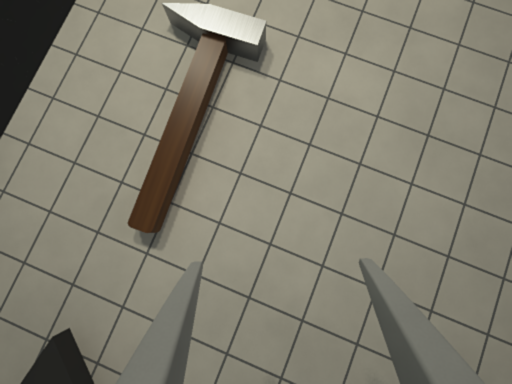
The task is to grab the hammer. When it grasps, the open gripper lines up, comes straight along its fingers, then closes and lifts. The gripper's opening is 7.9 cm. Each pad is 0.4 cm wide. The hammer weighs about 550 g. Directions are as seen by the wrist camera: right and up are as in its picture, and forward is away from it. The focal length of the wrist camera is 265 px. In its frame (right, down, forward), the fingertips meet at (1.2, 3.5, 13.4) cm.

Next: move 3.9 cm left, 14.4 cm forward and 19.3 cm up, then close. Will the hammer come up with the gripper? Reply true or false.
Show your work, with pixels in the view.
Open fingertips: (192, 43) and (267, 40)
Their height above the table: 1.1 cm
Way in: clear.
The fingers overlap it by 2.2 cm from their tips.
Width at the pads: 6.7 cm
Once gripped, the pads press on it about 25° from head-on.
Weight: about 550 g
Center of mass: (218, 41)
The pads can hold that.
Answer: true
